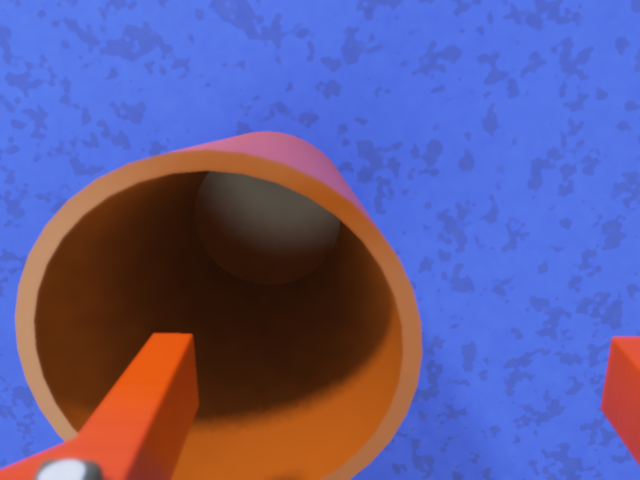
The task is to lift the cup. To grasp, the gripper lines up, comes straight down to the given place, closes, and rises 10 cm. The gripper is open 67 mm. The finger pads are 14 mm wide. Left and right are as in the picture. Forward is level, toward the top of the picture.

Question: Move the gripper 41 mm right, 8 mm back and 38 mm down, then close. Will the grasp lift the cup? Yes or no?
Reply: No
